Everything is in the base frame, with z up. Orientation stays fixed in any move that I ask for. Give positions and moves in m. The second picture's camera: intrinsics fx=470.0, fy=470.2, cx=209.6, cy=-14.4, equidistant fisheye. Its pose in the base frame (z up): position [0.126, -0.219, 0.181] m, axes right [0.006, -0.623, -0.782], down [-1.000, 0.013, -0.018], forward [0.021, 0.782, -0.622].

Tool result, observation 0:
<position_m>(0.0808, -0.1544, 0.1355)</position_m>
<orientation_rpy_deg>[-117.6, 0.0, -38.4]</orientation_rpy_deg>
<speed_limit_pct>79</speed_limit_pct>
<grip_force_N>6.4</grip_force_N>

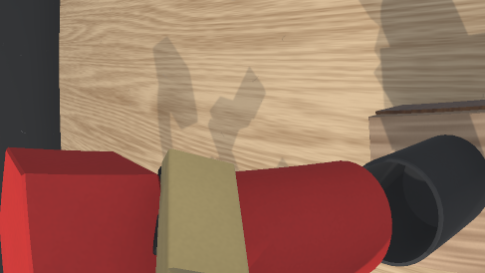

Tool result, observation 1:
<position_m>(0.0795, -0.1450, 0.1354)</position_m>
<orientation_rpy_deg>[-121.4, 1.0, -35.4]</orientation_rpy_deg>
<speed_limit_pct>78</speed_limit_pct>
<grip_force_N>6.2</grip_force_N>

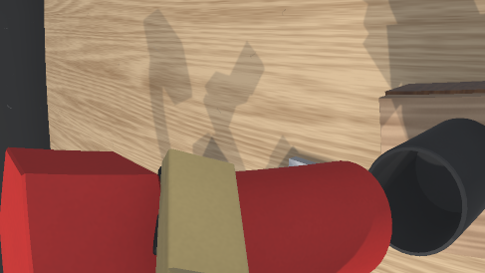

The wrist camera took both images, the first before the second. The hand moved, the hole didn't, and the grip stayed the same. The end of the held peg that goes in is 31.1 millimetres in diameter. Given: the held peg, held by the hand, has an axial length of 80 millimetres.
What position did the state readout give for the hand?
(0.0795, -0.1450, 0.1354)
